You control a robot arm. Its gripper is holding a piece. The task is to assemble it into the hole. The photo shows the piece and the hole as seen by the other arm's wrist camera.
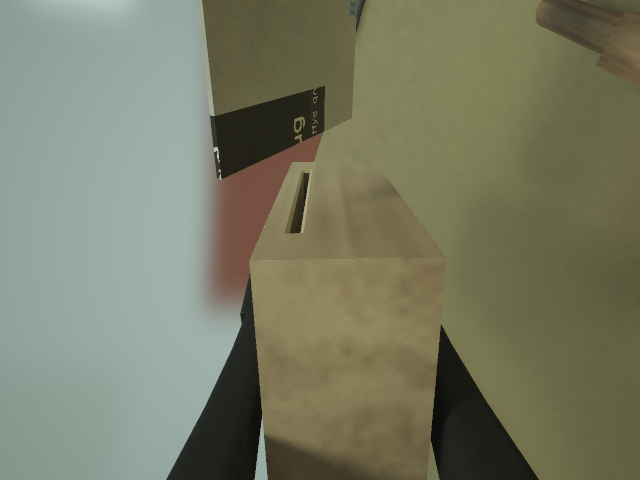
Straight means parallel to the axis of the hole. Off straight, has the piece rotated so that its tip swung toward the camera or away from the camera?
Away from the camera

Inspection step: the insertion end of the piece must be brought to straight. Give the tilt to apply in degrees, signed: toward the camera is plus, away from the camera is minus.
9°

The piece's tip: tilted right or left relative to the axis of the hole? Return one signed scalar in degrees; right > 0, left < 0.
-1

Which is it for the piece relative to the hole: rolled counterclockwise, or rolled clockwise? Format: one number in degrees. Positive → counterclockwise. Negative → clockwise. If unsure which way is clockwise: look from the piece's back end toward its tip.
-27

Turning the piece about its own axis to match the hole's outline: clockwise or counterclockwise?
Counterclockwise

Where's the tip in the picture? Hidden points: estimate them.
(300, 142)

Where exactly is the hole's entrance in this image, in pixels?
(302, 192)

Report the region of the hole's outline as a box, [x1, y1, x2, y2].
[288, 170, 309, 231]

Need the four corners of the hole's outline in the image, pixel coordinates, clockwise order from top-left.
(303, 171), (309, 170), (300, 230), (288, 231)

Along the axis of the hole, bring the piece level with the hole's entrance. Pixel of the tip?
(302, 192)

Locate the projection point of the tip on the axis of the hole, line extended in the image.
(300, 142)

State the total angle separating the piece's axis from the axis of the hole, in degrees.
9
